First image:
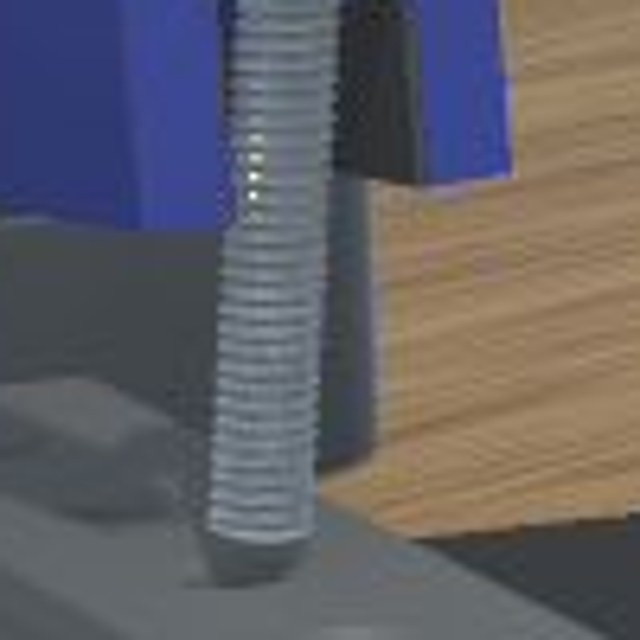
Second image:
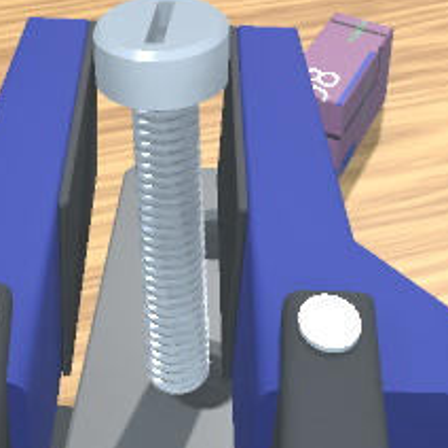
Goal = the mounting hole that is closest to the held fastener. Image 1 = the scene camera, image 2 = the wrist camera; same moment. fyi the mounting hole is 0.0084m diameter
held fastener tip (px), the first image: [259, 528]
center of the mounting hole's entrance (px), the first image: [230, 571]
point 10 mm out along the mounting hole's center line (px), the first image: [226, 439]
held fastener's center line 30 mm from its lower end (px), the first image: [280, 136]
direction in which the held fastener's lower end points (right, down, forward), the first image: [-0.04, 0.97, 0.25]
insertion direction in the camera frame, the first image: [0.05, 0.98, 0.19]
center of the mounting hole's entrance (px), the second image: [204, 373]
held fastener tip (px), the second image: [179, 370]
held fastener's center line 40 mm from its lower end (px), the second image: [164, 95]
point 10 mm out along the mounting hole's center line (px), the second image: [205, 317]
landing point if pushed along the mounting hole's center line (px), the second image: [178, 384]
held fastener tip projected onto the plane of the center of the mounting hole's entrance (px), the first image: [260, 561]
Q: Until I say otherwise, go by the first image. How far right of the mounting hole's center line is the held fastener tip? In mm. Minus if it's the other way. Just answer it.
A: 2
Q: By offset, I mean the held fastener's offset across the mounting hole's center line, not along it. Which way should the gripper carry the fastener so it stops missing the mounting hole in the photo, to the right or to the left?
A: It should carry it to the left.
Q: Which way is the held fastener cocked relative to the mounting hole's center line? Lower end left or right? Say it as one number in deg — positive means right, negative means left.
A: -5
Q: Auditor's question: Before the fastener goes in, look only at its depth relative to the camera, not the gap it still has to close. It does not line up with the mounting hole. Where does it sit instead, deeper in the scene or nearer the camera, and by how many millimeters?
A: Deeper in the scene, 3 mm
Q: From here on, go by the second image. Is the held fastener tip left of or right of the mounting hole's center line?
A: left
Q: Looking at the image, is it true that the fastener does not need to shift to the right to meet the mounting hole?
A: No
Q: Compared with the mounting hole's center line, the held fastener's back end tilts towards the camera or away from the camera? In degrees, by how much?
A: away, 5 degrees
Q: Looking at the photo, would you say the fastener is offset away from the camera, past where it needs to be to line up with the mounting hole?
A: No
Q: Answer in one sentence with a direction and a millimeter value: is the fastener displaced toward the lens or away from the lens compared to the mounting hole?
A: It is displaced 2 mm toward the lens.
